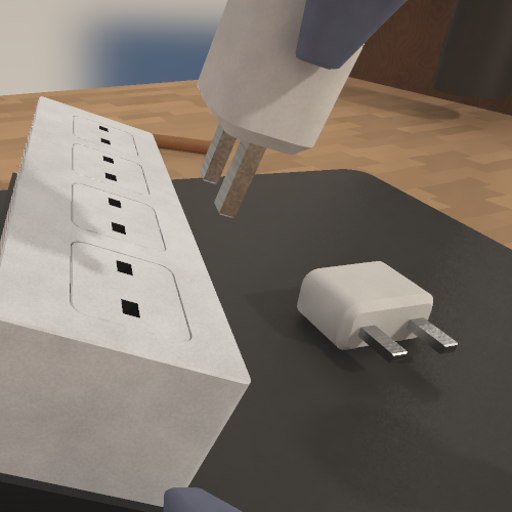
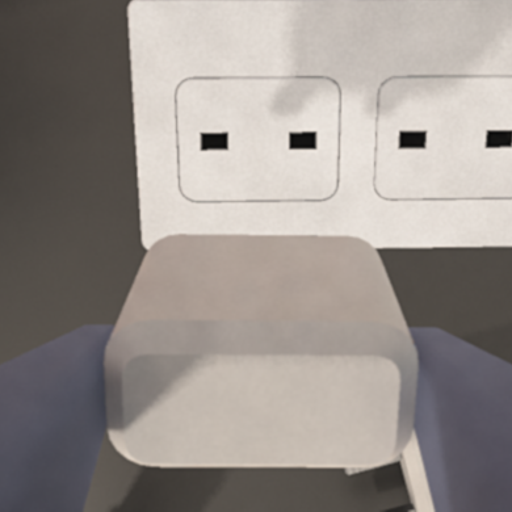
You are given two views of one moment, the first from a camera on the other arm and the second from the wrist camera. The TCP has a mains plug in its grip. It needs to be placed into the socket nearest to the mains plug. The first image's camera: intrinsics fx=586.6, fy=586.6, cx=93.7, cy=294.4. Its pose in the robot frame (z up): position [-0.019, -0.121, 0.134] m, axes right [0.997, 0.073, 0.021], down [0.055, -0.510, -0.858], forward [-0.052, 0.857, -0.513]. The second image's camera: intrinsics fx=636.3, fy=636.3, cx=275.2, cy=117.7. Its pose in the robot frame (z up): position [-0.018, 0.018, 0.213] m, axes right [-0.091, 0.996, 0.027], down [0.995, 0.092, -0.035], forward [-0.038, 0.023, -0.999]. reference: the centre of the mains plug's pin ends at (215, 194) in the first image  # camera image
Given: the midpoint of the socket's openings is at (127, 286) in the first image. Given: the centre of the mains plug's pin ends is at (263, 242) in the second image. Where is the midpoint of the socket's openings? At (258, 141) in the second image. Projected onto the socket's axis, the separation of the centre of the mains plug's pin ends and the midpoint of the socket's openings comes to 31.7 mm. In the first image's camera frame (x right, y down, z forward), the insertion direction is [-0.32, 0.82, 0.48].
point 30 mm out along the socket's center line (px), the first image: (169, 187)
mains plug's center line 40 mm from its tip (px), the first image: (285, 27)
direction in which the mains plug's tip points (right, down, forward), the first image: [-0.28, 0.82, 0.50]
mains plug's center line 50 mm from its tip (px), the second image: (261, 404)
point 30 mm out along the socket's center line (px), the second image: (259, 185)
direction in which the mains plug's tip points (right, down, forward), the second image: [-0.01, -0.23, 0.97]
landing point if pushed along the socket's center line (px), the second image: (262, 185)
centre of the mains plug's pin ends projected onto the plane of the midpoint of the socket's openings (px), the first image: (167, 296)
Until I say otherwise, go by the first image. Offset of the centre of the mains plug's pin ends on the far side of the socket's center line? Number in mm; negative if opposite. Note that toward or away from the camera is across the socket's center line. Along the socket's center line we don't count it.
4.4
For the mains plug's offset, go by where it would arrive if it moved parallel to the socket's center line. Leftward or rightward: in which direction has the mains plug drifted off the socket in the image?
Rightward
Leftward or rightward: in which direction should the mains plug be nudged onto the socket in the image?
Leftward
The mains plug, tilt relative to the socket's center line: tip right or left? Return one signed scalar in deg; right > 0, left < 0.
2
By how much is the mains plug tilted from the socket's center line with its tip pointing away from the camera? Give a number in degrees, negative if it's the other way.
2
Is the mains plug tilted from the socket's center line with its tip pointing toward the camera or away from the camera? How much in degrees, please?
away, 2°
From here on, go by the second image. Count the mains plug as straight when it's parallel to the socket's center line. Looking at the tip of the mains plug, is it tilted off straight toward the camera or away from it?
Away
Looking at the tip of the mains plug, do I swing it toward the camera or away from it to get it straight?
Toward
